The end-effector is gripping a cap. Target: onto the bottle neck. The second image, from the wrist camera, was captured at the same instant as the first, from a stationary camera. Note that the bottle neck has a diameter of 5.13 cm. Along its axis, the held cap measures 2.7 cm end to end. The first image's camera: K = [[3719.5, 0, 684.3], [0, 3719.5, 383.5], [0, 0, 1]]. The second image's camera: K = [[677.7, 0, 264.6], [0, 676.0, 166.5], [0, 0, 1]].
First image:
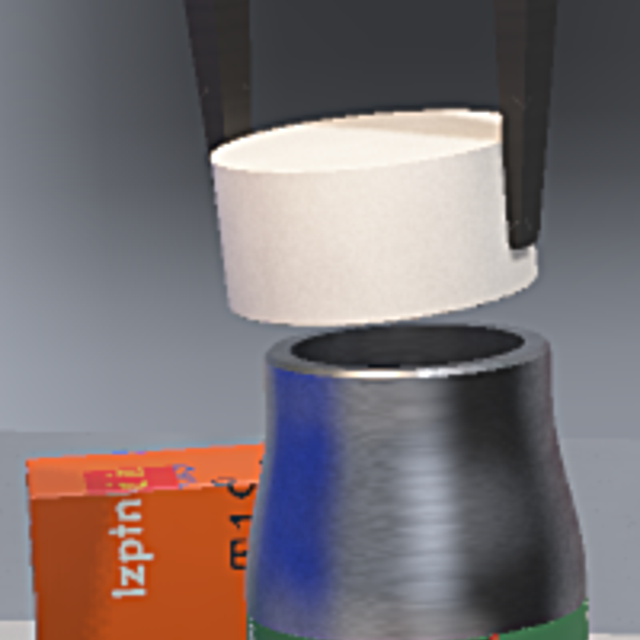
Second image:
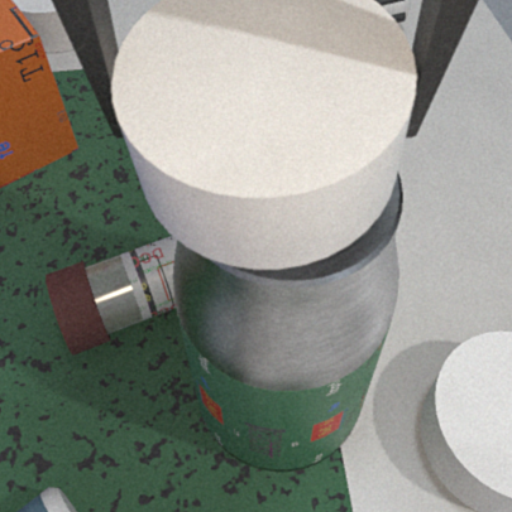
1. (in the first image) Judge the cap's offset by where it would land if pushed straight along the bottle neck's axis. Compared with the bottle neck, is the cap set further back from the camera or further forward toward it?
Further back

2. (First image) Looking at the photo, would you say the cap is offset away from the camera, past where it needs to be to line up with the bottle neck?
Yes

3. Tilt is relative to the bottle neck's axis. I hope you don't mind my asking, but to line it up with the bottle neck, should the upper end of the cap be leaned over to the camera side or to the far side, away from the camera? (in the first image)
Far side

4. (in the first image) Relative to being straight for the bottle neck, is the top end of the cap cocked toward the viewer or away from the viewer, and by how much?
Toward the viewer, 3°

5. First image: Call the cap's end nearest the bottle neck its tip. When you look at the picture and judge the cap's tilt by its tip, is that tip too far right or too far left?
The tip is too far right.

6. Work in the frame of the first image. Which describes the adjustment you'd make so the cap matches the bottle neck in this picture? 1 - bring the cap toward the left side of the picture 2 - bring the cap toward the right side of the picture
2

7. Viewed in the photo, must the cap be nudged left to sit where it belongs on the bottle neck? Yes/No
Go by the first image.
No

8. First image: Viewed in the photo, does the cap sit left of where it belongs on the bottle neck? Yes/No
Yes
